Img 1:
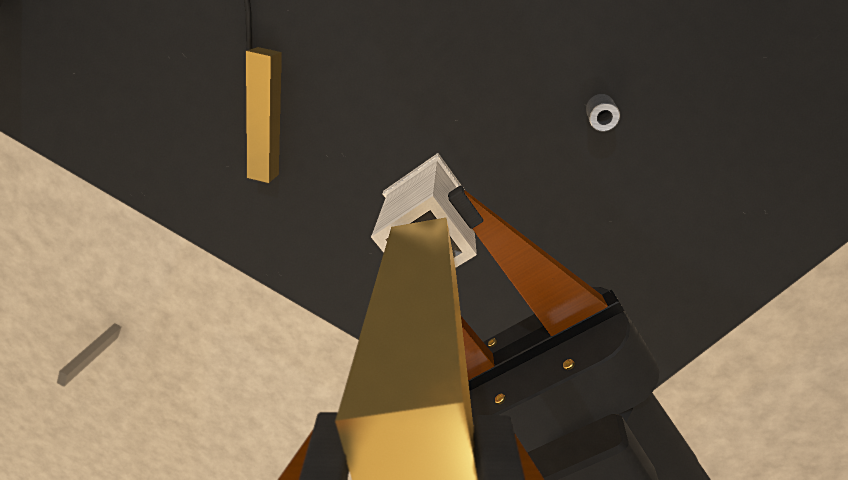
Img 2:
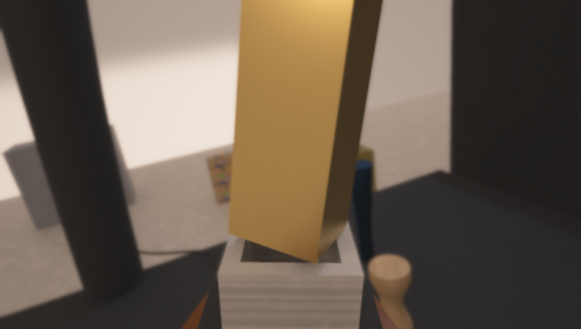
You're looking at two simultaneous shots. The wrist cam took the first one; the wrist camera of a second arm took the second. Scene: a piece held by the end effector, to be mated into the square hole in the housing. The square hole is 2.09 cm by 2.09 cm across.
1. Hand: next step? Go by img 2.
Swing the piece's rear end 5° left and 4° closer to the camera, pivoting on its tip. Turn it 25° counterclockwise, as seen from its rear end. Then slide it straight in.
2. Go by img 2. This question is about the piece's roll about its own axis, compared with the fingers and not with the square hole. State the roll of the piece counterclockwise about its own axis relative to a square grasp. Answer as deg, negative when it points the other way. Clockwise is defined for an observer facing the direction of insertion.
+12
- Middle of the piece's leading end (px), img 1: [423, 248]
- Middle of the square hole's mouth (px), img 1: [423, 246]
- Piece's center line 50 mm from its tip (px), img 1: [420, 305]
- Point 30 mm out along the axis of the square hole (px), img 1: [418, 285]
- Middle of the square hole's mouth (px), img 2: [291, 235]
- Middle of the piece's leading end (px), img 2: [291, 228]
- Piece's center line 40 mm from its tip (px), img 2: [311, 48]
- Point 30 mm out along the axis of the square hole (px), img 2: [292, 107]
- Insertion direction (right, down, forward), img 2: [-0.01, 0.94, 0.35]
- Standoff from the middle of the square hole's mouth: 1.7 mm
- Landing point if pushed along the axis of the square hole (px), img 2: [291, 235]
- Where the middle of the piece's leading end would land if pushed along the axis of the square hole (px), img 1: [424, 246]
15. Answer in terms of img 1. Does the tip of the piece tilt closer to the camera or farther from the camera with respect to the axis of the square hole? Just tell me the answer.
Farther
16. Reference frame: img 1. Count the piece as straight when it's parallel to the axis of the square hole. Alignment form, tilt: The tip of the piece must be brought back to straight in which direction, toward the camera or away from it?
The tip must be brought back 7° toward the camera.
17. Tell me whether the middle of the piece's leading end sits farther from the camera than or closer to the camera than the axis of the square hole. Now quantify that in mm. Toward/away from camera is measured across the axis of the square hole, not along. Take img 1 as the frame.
Farther, 0.1 mm
